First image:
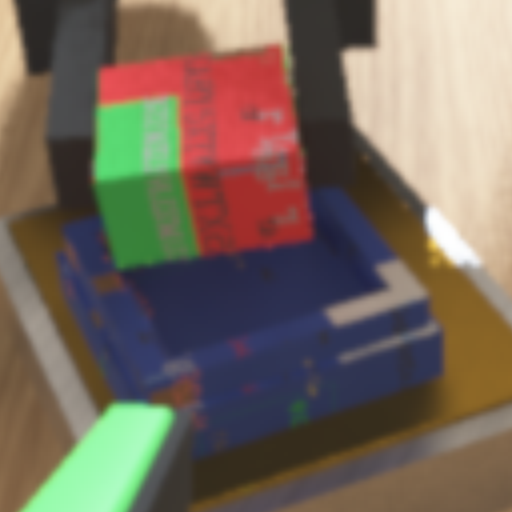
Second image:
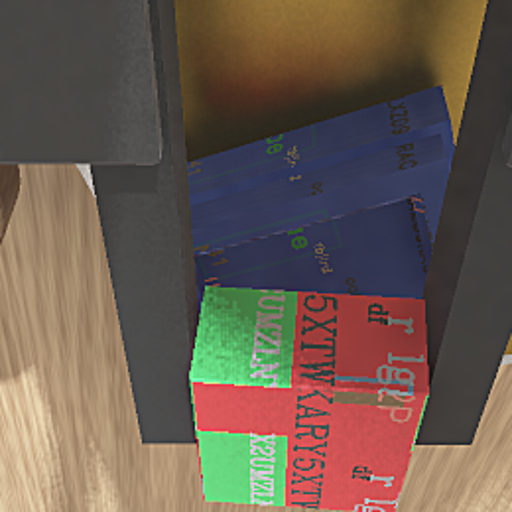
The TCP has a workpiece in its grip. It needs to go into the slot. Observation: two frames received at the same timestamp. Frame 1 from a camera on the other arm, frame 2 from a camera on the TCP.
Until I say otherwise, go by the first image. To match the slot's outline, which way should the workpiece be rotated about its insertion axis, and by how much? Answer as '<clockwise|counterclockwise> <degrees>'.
counterclockwise 19

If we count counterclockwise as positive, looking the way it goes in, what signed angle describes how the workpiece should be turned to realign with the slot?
19°

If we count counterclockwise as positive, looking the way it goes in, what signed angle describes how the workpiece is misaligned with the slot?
-19°

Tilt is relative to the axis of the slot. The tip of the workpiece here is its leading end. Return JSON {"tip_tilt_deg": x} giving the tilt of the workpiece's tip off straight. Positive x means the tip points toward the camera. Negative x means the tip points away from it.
{"tip_tilt_deg": -4}

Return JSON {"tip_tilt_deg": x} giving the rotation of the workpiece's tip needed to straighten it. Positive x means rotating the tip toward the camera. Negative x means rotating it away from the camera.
{"tip_tilt_deg": 4}

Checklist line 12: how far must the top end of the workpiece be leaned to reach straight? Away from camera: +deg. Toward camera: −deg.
4°

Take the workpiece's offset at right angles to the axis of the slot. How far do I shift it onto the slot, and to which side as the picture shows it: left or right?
3.8 mm to the right

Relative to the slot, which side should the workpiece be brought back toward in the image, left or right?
Right

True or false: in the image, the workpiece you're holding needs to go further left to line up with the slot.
False

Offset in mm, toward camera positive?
-2.8 mm

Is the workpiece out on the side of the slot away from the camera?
Yes

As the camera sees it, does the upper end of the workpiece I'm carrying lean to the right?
No

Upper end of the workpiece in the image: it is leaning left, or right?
left

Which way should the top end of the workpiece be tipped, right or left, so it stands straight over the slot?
It should be tipped right.
